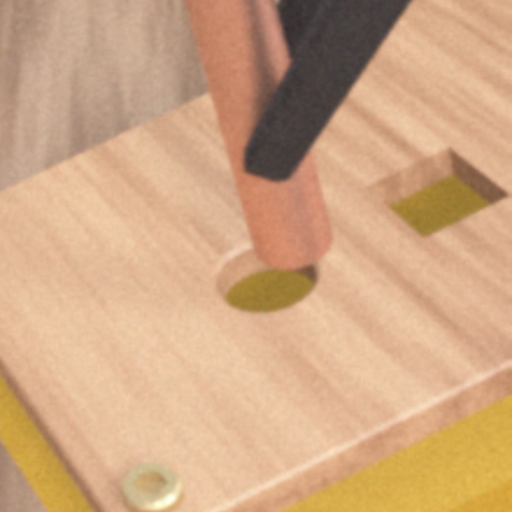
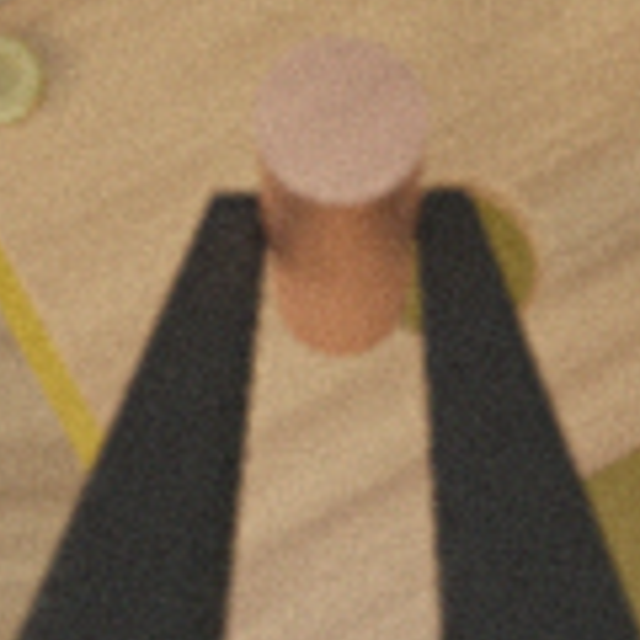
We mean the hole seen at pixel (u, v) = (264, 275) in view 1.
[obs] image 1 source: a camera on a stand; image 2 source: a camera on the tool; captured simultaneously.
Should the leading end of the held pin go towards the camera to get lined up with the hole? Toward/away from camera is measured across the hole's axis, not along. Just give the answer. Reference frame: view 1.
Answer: no

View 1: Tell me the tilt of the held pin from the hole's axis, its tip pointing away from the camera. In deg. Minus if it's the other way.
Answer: -1

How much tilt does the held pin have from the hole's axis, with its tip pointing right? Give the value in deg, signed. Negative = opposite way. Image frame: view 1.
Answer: 2
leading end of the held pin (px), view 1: (293, 242)
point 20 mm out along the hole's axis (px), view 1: (235, 145)
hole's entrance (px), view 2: (456, 258)
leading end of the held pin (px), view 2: (341, 291)
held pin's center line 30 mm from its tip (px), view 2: (341, 160)
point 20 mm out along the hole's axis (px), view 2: (468, 190)
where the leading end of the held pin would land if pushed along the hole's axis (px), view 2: (343, 324)
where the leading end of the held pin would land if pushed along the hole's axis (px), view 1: (309, 318)
